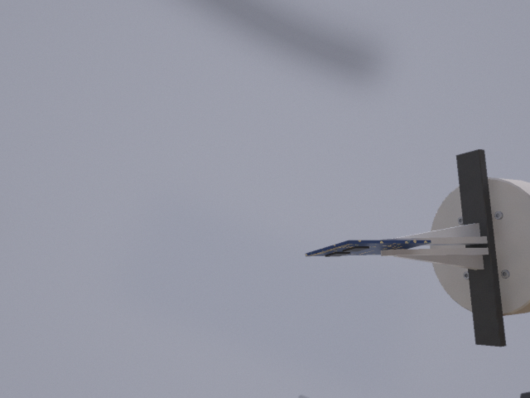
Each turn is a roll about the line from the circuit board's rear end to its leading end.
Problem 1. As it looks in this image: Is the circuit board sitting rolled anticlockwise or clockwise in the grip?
anticlockwise
